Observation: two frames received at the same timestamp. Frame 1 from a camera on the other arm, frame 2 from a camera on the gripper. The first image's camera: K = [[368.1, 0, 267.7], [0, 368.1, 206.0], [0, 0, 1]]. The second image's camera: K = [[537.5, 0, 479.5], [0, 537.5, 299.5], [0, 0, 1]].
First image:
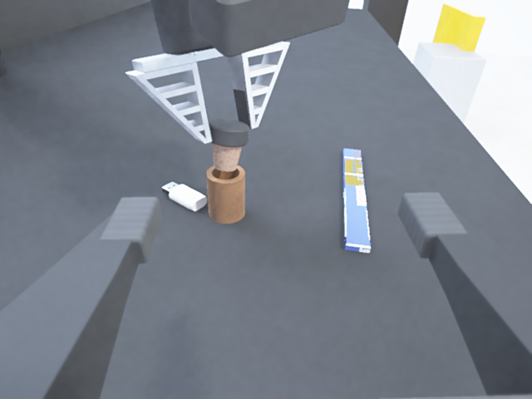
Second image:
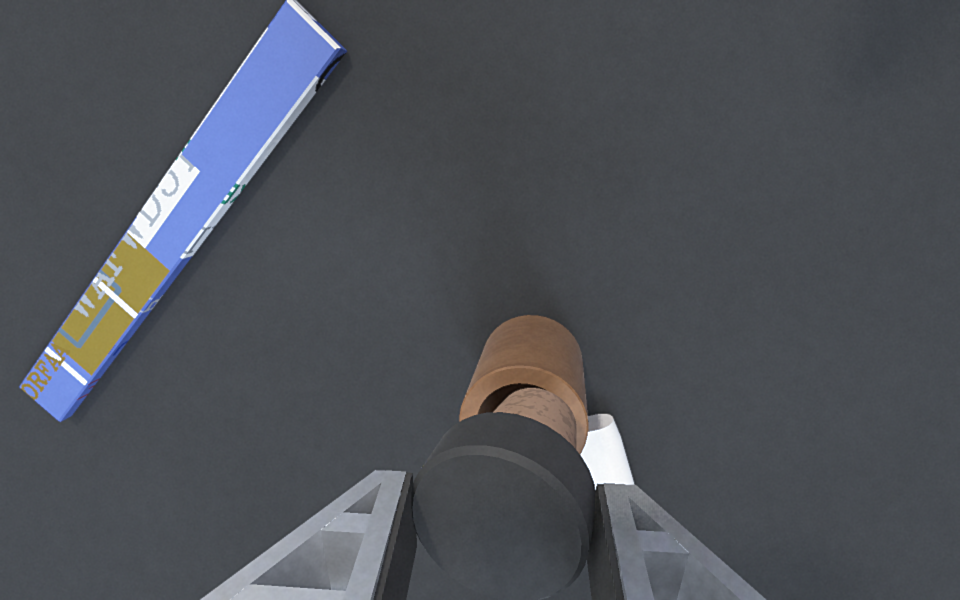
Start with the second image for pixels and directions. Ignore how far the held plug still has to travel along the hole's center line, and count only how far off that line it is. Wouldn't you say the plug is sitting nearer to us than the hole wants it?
Yes

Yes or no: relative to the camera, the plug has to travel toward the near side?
No

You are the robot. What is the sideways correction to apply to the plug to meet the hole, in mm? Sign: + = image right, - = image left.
-3 mm

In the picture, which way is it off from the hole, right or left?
right

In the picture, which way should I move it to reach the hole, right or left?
left

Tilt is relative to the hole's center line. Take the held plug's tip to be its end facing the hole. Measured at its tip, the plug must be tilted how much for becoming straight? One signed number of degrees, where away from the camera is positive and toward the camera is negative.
+4°

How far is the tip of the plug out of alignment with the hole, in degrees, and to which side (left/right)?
9 degrees, right
